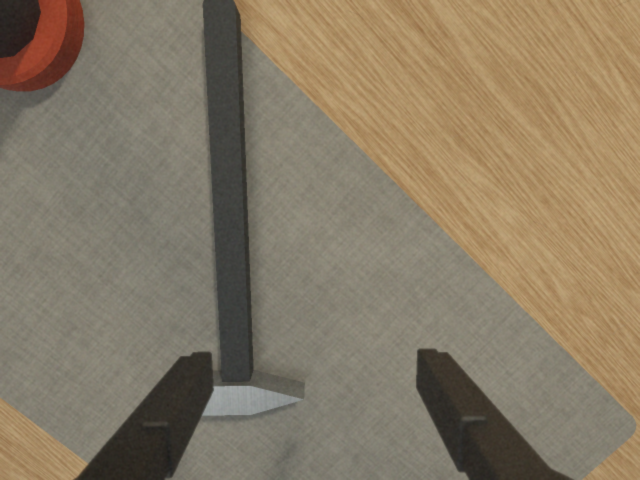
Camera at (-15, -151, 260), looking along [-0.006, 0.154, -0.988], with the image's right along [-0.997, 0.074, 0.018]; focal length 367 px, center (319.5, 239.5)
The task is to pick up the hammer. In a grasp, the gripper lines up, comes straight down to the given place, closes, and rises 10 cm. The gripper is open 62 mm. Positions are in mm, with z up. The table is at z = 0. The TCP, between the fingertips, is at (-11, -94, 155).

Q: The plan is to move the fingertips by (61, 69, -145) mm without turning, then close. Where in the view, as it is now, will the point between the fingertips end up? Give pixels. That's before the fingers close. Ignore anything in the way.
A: (238, 363)

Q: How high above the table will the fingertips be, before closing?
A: 10 mm

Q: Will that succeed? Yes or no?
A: Yes

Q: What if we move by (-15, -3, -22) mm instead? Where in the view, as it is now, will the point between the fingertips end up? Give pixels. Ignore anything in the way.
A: (354, 328)

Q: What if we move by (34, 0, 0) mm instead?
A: (203, 378)

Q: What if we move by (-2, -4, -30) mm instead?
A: (318, 319)

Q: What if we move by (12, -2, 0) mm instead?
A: (274, 366)
